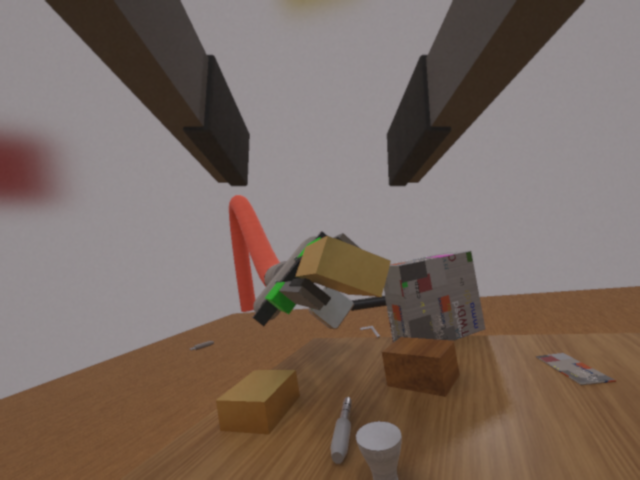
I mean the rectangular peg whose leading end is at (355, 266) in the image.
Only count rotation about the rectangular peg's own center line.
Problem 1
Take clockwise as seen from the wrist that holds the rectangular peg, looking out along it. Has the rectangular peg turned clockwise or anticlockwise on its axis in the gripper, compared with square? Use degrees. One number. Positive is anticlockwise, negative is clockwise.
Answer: -20

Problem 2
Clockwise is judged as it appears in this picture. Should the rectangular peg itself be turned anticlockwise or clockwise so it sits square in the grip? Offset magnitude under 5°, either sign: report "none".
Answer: clockwise
